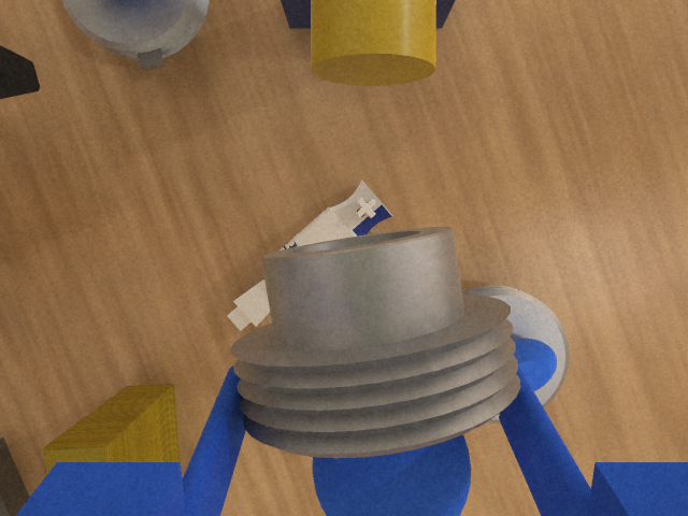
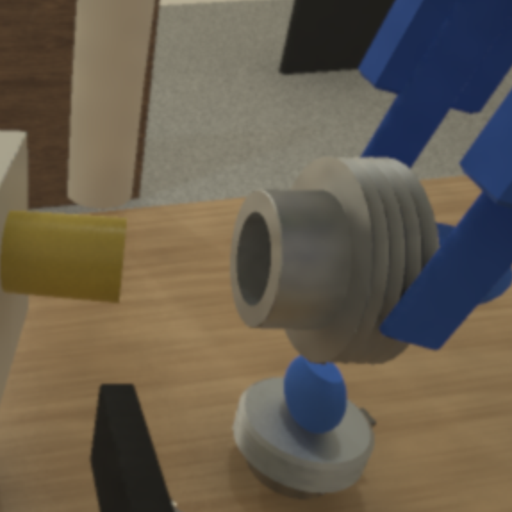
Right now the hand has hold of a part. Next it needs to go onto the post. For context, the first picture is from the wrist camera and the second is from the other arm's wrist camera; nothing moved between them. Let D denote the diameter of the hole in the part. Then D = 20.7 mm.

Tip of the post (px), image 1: (372, 71)
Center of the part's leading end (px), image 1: (356, 241)
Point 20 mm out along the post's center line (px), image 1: (372, 194)
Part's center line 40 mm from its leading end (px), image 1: (393, 481)
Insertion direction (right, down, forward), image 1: [0.00, -1.00, -0.07]
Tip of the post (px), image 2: (123, 261)
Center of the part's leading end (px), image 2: (252, 259)
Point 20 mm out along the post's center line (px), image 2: (211, 268)
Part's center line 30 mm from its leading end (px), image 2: (393, 262)
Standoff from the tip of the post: 27.6 mm
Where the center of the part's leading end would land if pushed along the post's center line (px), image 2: (124, 249)
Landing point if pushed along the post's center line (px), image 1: (356, 63)

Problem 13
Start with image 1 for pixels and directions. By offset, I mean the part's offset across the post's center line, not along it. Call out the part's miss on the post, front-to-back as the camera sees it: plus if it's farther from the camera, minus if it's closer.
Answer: -4.9 mm

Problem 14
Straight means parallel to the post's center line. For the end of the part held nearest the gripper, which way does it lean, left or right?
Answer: right

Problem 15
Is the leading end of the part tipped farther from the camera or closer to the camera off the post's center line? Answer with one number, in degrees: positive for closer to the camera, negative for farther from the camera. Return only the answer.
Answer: 2

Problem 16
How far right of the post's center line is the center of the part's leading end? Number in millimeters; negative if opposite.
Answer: -2.6

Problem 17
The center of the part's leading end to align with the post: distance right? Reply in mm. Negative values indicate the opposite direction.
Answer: 2.6
